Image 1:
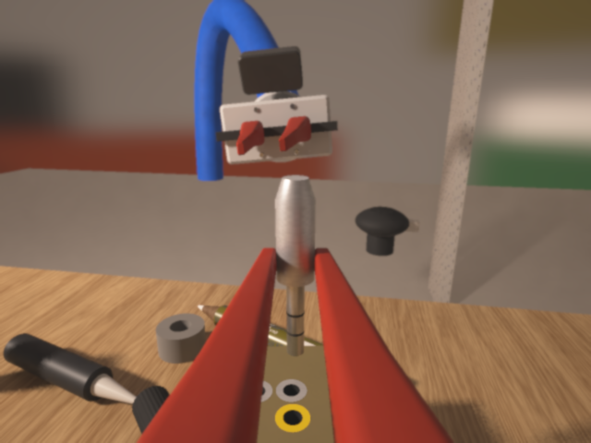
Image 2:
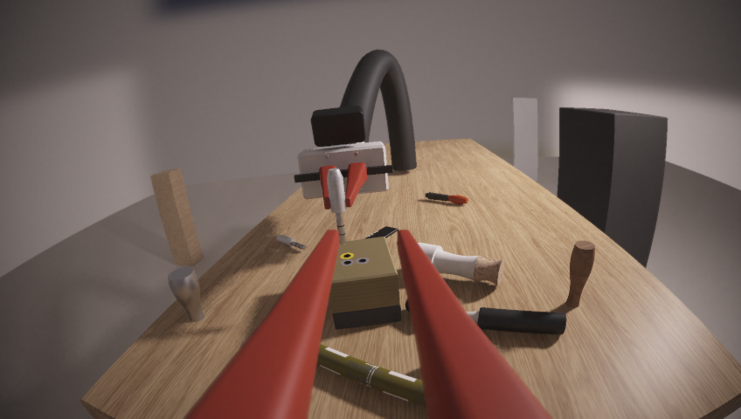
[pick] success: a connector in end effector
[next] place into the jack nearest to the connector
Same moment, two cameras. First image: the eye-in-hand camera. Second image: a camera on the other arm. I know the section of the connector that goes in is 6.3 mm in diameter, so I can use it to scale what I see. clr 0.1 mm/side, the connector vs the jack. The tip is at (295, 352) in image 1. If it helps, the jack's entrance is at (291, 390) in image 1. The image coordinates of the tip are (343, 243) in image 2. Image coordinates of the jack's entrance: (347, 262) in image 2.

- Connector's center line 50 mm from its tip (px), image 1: (295, 222)
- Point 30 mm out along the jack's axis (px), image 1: (291, 321)
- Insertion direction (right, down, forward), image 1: [-0.01, 0.95, 0.30]
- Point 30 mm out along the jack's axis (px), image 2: (342, 231)
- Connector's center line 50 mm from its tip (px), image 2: (335, 187)
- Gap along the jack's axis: 17.9 mm
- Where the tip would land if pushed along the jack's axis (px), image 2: (345, 261)
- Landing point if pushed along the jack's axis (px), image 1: (295, 393)

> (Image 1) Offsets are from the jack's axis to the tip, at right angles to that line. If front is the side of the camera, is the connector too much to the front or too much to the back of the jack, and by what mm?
Too much to the front, 1.5 mm.

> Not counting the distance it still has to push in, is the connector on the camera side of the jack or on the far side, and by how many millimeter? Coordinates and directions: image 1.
On the camera side, 1.5 mm.
